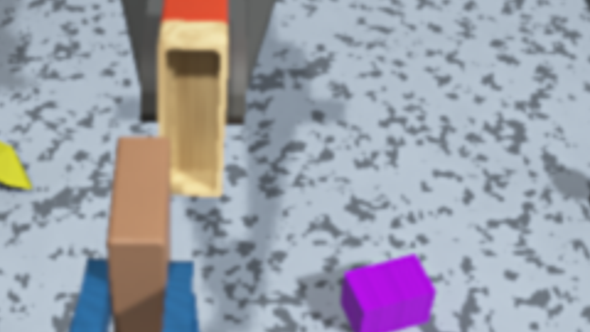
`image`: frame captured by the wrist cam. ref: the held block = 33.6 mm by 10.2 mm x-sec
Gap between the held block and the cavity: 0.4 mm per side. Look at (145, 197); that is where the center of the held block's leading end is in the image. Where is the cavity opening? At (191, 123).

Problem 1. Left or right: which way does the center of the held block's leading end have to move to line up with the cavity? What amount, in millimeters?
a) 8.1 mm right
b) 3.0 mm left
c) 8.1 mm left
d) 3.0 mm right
a
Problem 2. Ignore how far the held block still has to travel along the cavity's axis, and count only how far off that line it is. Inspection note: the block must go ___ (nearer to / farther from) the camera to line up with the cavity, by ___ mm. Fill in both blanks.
Nearer to, 11.5 mm
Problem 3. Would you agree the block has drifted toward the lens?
No
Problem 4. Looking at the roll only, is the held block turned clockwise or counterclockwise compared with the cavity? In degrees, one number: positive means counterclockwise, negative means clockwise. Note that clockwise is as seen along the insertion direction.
0.0
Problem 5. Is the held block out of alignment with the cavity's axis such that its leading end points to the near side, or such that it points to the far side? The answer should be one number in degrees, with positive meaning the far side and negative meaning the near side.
-7.7
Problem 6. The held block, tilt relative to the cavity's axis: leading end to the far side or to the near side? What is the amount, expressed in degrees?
7.7 degrees to the near side
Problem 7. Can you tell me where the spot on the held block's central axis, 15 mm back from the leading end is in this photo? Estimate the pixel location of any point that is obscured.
(141, 253)
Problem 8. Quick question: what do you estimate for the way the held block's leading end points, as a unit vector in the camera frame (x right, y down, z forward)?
[0.02, -0.69, 0.73]
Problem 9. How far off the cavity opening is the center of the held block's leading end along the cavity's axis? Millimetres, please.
10.9 mm
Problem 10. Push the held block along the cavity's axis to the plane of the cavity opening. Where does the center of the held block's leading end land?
(148, 166)
